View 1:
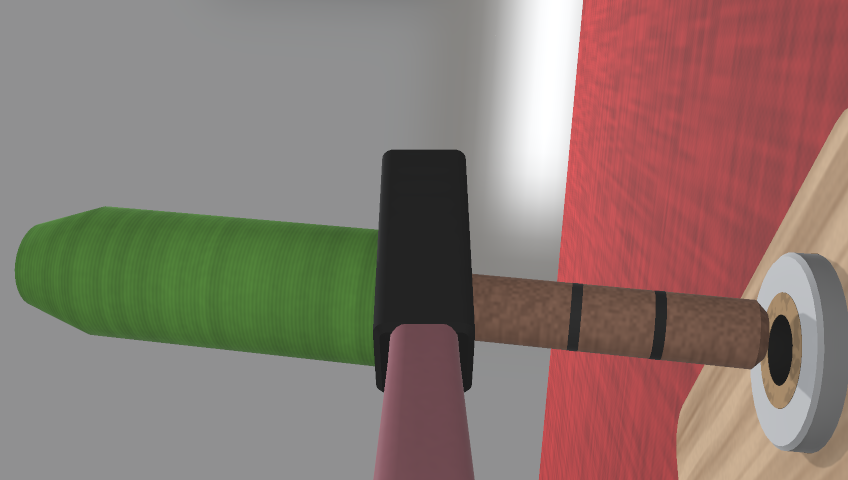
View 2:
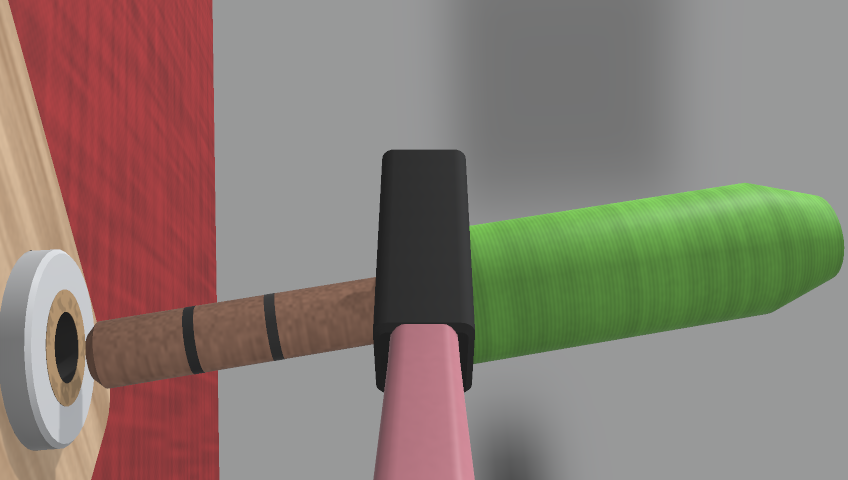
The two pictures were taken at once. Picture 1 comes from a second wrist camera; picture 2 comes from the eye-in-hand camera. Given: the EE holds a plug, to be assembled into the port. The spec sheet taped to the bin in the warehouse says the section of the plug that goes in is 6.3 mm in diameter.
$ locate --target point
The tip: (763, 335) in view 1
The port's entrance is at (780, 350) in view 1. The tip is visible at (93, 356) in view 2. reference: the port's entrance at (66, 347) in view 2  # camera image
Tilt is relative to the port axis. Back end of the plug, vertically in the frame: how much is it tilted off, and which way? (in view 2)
5.9°, up
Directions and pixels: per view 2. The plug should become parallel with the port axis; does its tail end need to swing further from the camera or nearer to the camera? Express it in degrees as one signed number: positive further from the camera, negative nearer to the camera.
-0.4
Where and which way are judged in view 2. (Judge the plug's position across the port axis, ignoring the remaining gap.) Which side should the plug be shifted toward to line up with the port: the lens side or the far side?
the lens side
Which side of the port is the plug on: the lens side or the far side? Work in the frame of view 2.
the far side
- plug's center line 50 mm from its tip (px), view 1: (241, 284)
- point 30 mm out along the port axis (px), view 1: (455, 325)
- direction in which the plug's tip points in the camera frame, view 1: [0.98, 0.09, -0.16]
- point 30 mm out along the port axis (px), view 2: (392, 327)
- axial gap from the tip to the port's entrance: 1.9 mm
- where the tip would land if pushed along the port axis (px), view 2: (71, 357)
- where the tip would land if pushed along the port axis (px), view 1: (785, 337)
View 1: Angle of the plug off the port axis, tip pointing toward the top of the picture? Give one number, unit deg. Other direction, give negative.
-1.4
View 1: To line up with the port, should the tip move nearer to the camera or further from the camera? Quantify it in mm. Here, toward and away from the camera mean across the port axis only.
further, 1.2 mm
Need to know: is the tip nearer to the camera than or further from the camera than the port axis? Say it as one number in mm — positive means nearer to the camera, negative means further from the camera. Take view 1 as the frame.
1.2
